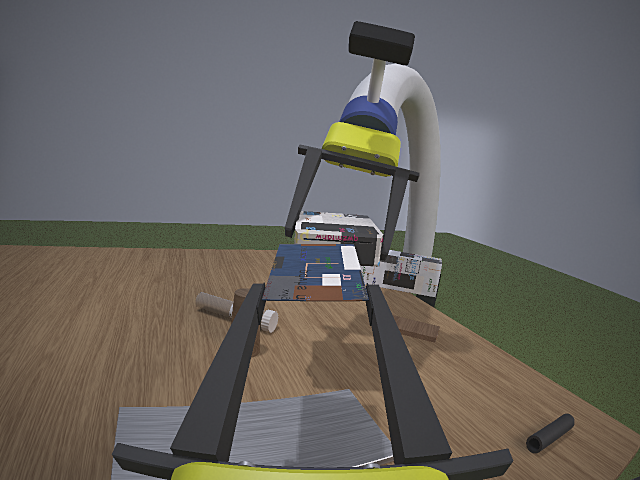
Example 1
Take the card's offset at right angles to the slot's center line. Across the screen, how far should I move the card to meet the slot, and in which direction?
16.6 mm to the right
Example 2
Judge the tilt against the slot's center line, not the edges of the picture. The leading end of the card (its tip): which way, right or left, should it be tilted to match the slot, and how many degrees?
Left, 3°
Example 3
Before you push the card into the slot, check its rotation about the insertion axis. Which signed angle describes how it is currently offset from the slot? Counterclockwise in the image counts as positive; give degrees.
+4°
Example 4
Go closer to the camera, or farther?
Farther.
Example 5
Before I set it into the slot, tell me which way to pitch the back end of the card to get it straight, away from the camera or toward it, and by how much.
Toward the camera by 3°
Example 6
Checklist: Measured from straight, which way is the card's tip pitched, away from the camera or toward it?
The tip is pitched 3° toward the camera.
